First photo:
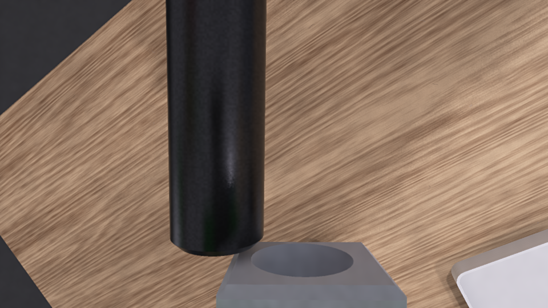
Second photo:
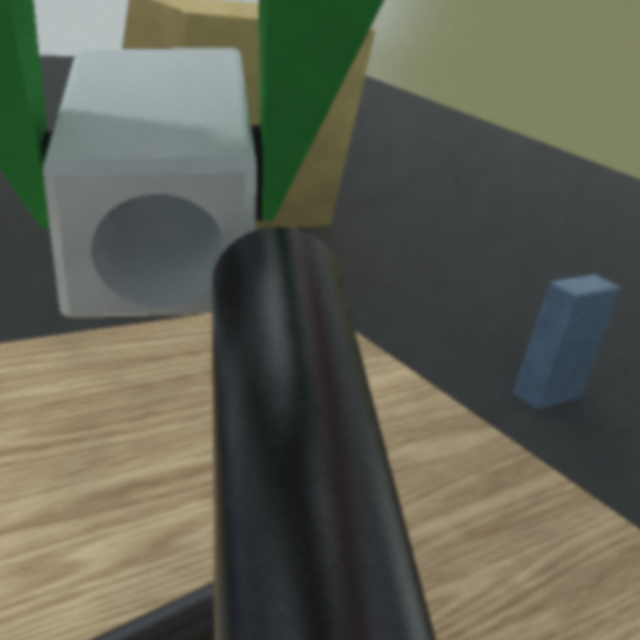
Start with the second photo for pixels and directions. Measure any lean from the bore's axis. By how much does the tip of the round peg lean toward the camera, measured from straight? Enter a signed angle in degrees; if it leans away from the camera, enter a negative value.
-5°
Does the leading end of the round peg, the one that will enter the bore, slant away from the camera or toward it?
away
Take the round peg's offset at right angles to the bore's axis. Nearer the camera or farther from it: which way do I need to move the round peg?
Nearer the camera.
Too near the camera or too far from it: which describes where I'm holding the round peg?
Too far from it.
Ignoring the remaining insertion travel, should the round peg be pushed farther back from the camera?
No.
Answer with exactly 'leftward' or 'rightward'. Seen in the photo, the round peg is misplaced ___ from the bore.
rightward
